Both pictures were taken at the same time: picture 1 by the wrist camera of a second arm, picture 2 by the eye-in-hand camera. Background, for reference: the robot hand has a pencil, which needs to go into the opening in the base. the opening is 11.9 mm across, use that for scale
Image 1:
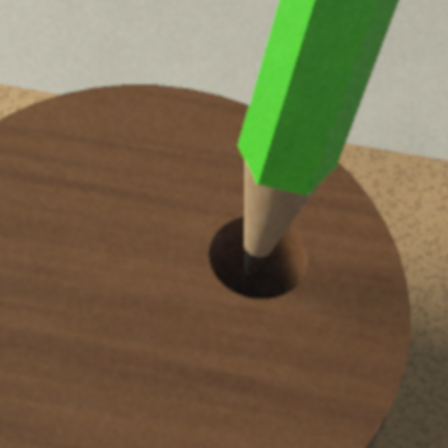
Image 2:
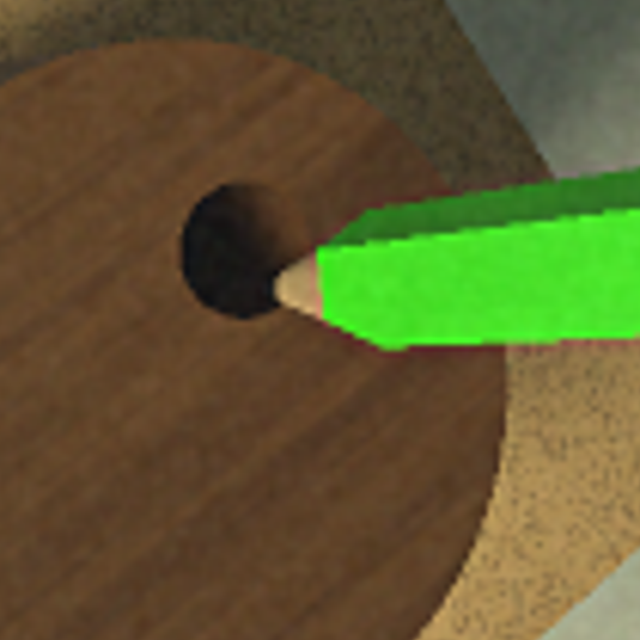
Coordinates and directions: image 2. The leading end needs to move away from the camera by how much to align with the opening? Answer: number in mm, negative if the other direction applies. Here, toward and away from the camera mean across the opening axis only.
-1.8
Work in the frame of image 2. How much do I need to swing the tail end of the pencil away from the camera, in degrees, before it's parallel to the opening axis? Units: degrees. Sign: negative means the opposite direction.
-1
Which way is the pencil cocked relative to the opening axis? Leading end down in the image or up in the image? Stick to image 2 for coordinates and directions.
down
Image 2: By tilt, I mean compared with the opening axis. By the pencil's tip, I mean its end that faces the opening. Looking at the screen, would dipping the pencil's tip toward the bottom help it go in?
No
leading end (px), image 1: (249, 271)
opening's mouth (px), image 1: (257, 256)
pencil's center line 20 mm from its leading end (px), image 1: (282, 169)
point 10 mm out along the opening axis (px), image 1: (268, 211)
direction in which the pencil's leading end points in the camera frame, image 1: [-0.08, 0.58, 0.81]
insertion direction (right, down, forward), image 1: [-0.01, 0.55, 0.83]
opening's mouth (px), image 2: (245, 249)
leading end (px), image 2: (268, 289)
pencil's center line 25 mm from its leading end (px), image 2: (388, 277)
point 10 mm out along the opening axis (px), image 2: (286, 253)
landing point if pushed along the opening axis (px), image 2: (260, 288)
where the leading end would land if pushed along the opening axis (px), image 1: (247, 280)
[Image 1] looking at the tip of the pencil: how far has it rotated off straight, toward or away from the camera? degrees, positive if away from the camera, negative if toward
-3°
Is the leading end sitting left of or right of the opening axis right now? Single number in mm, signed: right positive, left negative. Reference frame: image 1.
-0.6
